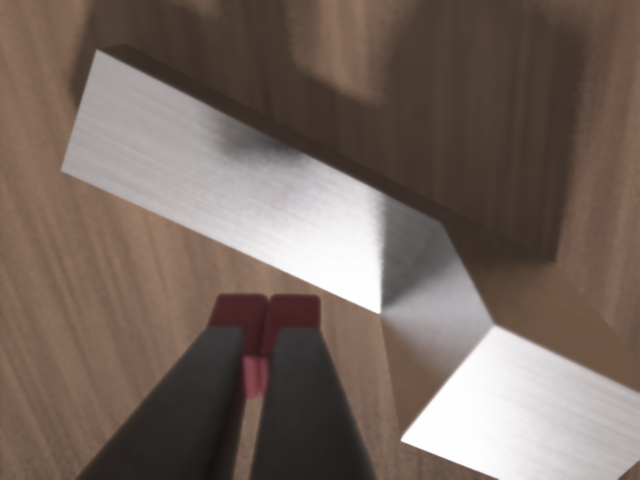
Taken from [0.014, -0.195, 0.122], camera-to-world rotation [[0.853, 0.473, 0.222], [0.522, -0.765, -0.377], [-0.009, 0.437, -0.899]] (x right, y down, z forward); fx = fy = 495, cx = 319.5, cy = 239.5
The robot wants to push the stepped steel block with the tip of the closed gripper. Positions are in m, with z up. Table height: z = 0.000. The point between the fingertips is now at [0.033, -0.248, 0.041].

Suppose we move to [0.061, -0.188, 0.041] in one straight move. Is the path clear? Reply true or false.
true

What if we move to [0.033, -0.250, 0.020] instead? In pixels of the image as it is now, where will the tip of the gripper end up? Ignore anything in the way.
[273, 269]

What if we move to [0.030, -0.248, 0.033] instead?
[257, 284]
